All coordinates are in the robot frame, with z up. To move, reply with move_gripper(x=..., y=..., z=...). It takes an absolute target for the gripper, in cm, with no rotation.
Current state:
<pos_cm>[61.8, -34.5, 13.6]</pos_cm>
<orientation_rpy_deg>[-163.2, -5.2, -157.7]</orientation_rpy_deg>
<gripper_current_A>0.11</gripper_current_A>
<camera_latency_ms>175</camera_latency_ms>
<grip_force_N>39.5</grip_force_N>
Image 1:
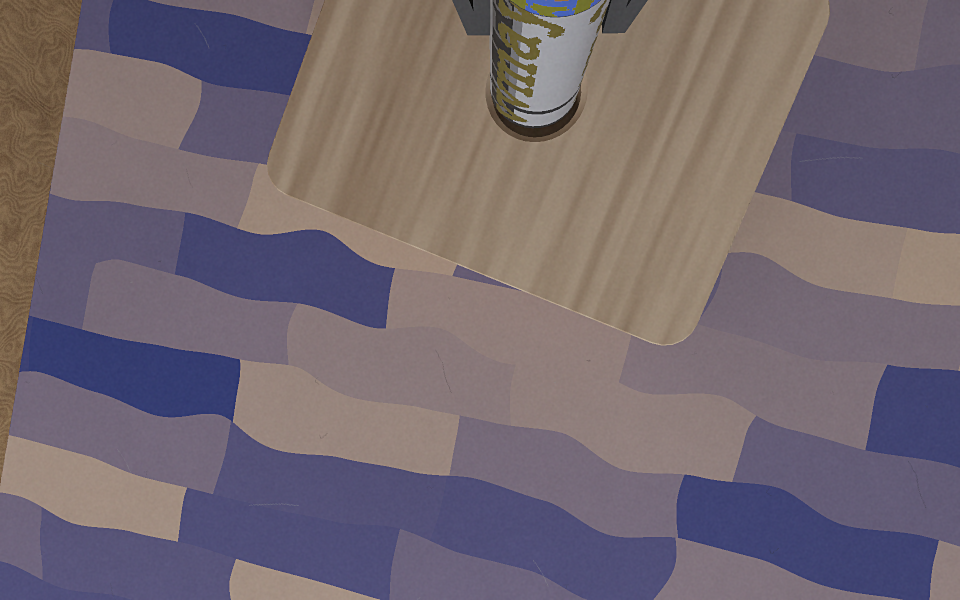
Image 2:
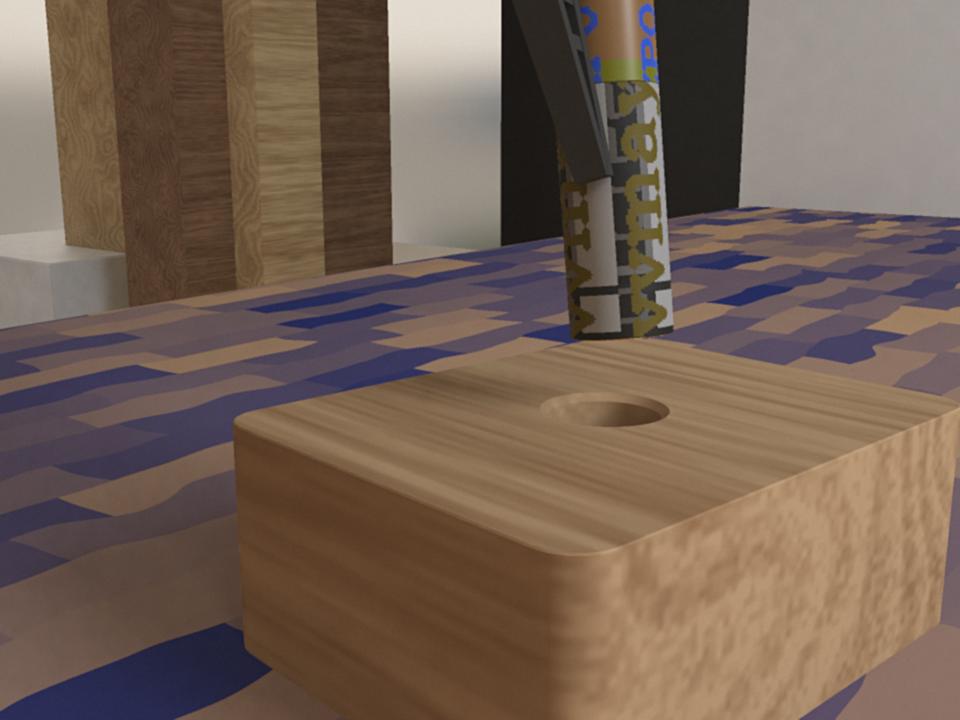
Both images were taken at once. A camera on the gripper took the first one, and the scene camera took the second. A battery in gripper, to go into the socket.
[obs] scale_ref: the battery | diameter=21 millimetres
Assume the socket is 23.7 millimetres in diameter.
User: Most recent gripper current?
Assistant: 0.11 A

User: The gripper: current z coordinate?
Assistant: 13.6
